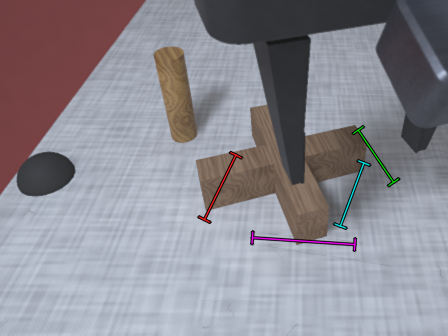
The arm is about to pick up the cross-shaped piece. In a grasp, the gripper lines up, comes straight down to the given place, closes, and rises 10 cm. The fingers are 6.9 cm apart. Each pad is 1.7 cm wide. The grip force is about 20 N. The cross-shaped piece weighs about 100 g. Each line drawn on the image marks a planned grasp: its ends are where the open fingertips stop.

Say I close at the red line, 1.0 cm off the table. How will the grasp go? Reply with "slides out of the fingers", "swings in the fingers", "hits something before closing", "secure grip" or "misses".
secure grip
